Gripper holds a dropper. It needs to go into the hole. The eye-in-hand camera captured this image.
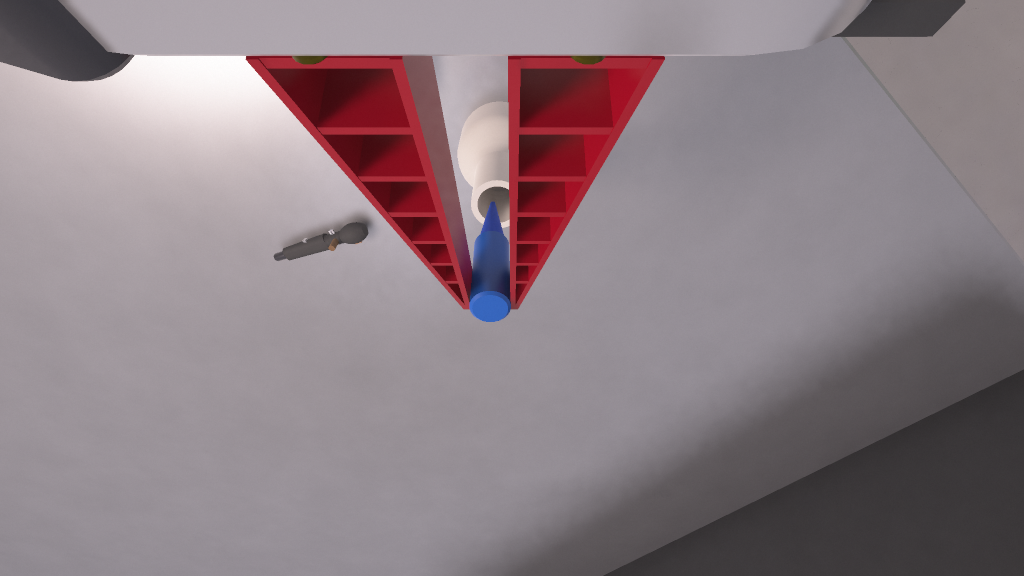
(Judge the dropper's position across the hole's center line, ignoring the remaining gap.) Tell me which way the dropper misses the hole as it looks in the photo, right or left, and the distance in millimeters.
Left, 2 millimeters
